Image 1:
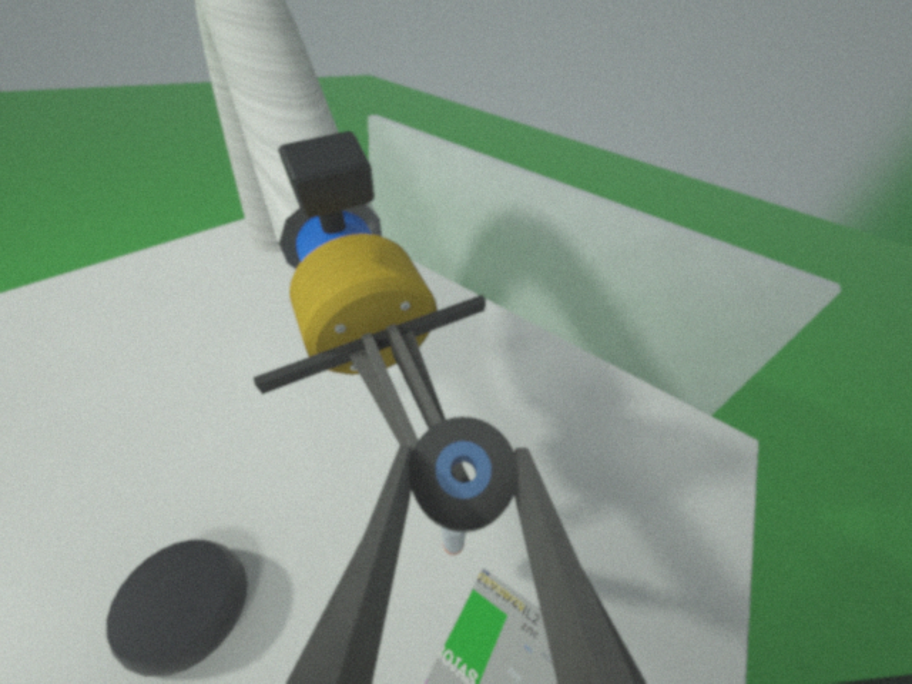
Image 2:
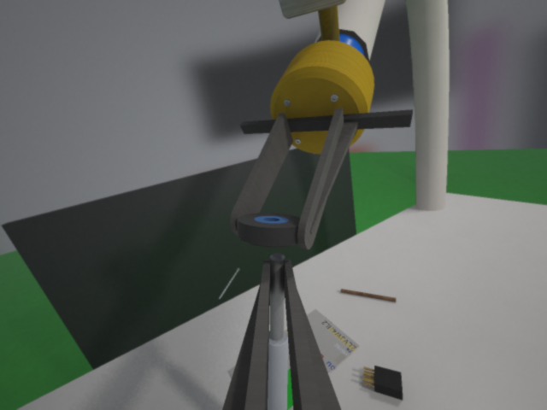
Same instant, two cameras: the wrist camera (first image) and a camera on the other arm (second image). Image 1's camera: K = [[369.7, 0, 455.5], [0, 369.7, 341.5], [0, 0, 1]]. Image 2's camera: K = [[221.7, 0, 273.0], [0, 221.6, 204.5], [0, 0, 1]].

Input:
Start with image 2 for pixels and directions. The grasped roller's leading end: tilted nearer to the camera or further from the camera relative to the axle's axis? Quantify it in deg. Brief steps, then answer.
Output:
If it were straight, the grasped roller would be seen about 69° from end-on
It's seen about 73° from end-on
Its tail end leans 73 - 69 = 4° further from the camera, so its leading end points nearer to the camera
Answer: nearer, 4°

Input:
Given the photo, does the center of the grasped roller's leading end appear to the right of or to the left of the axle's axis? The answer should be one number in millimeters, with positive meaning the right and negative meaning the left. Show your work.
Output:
Leading end at (270, 236), axle at (277, 255)
Gap along the axis ≈ 11.7 mm
Pushed straight on, it lands at (270, 256)
Its miss has a component of 6.5 px to the left
Scale that way ≈ 1.77 px/mm
Offset = 6.5 / 1.77 = 3.7 mm
Answer: -3.7

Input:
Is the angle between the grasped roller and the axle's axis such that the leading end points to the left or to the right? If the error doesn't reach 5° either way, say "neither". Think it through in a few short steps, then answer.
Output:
Leading end at (270, 236)
10 mm back along its center line: (271, 218)
If it were straight, that would be at (270, 219)
The difference has a component of 0.8 px to the right
At about 1.84 px/mm, that's 0.8 / 1.84 = 0.4 mm
Its tail end leans asin(0.4 / 10) = 2° that way, so its leading end points to the left
Answer: neither
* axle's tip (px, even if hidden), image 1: (454, 491)
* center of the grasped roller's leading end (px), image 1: (462, 475)
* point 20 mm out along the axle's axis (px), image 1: (455, 475)
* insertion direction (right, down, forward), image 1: [-0.01, 0.59, 0.80]
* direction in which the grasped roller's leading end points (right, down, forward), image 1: [0.00, 0.53, 0.85]
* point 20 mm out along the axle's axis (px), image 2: (277, 221)
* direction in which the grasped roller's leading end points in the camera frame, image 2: [-0.04, 0.99, 0.15]
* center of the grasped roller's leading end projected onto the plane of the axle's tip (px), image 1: (462, 484)
